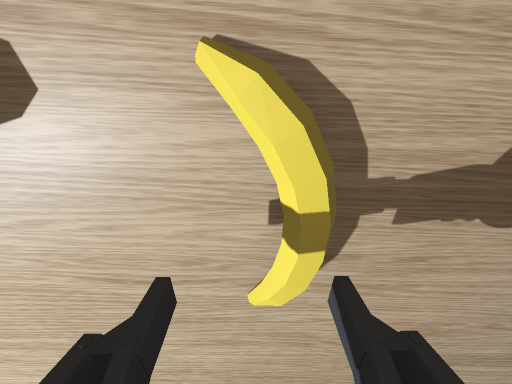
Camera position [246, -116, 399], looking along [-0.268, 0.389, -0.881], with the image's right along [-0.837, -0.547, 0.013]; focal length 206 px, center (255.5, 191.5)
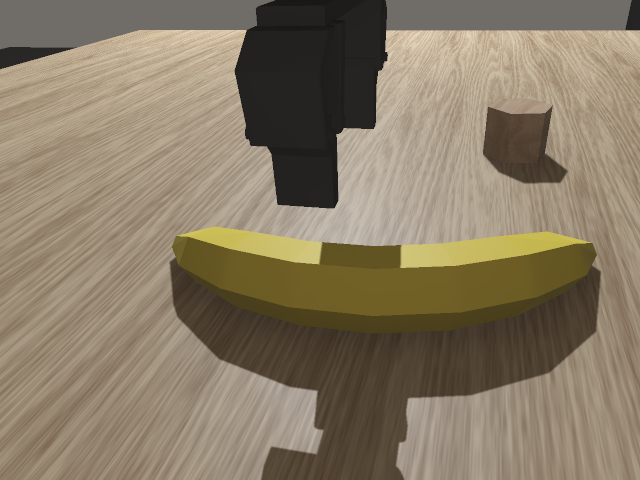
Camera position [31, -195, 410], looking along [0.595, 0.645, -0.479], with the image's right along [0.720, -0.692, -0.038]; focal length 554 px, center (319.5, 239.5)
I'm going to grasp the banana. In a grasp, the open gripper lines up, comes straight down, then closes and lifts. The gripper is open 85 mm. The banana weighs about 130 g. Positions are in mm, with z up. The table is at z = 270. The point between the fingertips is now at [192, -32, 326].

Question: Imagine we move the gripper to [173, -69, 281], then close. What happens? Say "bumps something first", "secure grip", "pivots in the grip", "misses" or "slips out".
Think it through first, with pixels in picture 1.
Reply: Open fingertips: [242, 212] and [365, 212]
Their height above the table: 11 mm
Way in: clear.
The fingers overlap it by 19 mm from their tips.
Width at the pads: 36 mm
Once gripped, the pads press on it about 5° from head-on.
Weight: about 130 g
Center of mass: [290, 213], 13 mm horizontally from the middle of where it's gripped
The pads can hold that.
Answer: secure grip
